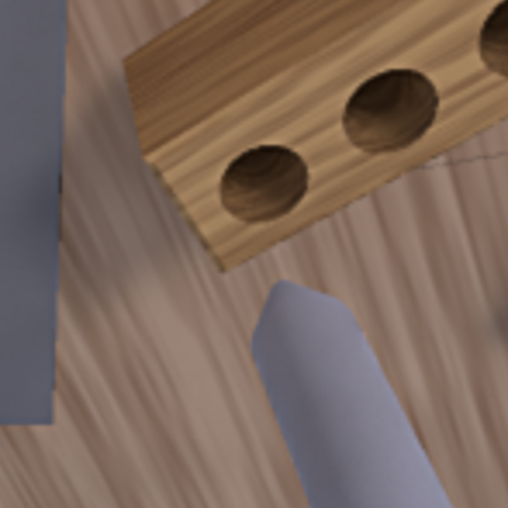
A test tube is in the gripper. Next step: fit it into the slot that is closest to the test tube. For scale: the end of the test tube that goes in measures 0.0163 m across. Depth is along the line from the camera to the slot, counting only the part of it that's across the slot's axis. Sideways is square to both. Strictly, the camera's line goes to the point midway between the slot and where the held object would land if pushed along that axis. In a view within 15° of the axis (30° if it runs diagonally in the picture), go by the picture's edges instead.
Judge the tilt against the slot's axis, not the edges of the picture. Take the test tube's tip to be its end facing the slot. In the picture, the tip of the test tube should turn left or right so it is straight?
right
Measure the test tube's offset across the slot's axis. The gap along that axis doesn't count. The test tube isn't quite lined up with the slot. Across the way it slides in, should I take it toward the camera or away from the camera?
away
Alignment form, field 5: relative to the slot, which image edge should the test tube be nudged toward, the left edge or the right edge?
Right edge
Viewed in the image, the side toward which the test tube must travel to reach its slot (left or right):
Right
